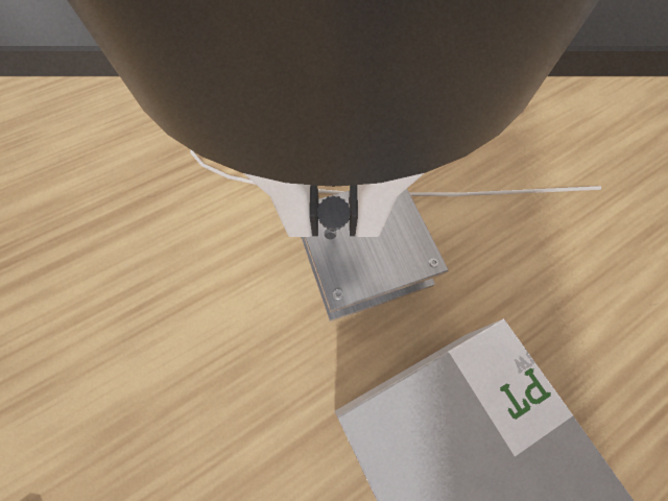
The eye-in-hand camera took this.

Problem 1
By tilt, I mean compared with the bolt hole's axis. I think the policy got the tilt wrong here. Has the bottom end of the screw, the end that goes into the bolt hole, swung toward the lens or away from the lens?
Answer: away
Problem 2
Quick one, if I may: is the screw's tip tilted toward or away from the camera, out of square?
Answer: Away
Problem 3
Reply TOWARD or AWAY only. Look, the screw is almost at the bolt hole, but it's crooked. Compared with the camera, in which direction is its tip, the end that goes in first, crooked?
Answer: AWAY
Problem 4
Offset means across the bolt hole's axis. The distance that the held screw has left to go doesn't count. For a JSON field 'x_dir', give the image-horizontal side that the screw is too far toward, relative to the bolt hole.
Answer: right
